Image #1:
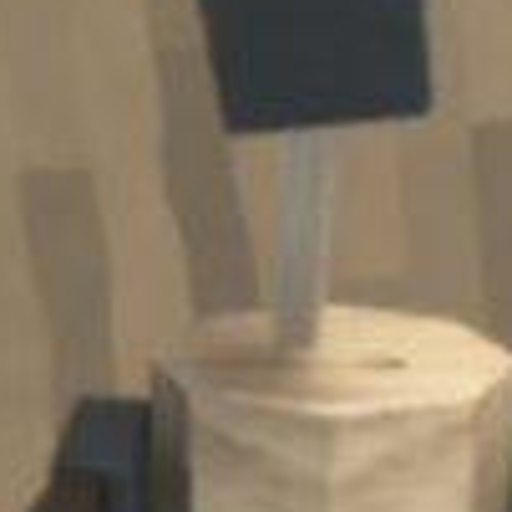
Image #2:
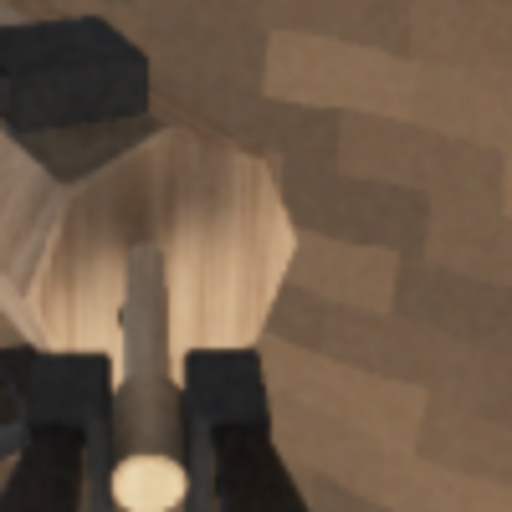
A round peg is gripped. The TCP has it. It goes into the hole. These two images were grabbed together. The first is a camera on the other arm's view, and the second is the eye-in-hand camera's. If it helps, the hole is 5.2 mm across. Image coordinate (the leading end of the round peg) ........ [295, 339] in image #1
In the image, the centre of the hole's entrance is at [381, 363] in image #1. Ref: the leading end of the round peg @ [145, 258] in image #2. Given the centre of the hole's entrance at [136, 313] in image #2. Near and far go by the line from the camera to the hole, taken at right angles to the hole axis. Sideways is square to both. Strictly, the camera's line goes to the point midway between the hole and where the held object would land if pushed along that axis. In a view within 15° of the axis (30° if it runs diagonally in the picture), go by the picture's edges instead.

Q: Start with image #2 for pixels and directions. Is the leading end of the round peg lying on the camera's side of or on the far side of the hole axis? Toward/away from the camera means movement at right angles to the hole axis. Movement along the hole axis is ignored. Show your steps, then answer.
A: Image #2: leading end at [145, 258], hole at [136, 313]
Image #1: leading end at [295, 339], hole at [381, 363]
Let g be the gap along the axis, d the offset away from image #2's camera, and s the offset downward in image #2
s ≈ -5.6 mm
In image #2 it looks -3.7 mm out along the axis: 0.61 g + 0.79 d + 0.02 s = -3.7
In image #1 it looks 2.1 mm out along the axis: 0.96 g + 0.19 d - 0.21 s = 2.1
Solving: g = 2.2 mm, d = -6.2 mm
Answer: camera's side
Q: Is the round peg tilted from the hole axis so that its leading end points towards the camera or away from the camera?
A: away
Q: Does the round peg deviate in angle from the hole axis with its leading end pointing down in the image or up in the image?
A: up
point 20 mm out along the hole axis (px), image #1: [386, 158]
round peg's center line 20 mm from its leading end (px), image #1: [306, 169]
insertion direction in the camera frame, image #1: [-0.02, 0.95, 0.30]
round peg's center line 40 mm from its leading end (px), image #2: [148, 461]
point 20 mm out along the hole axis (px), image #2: [215, 389]
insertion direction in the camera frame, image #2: [-0.47, -0.43, 0.77]
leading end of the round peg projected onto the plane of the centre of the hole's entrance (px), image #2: [137, 251]
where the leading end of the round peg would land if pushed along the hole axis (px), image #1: [295, 362]
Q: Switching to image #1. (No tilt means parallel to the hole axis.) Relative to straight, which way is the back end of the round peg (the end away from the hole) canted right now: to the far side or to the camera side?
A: Camera side
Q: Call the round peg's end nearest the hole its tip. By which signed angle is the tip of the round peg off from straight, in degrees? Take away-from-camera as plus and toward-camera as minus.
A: +26°
